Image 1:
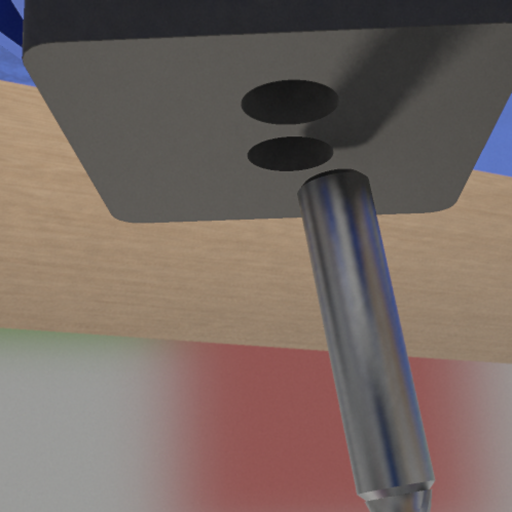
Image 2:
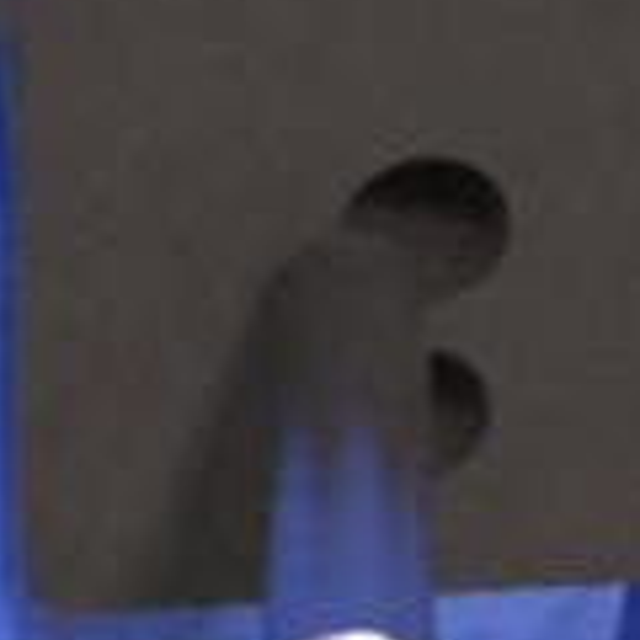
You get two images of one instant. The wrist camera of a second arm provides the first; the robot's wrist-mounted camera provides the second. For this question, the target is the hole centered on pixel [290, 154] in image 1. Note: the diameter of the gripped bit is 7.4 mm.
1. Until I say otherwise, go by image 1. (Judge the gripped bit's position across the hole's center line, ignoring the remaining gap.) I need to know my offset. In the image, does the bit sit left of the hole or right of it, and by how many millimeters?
Right of it, 4.1 mm
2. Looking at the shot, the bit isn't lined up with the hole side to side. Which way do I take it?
Left
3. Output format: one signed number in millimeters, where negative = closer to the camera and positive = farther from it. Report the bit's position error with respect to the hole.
-0.7
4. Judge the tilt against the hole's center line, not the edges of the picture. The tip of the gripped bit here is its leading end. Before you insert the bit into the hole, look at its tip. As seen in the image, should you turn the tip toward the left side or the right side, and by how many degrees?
The right side, 9 degrees
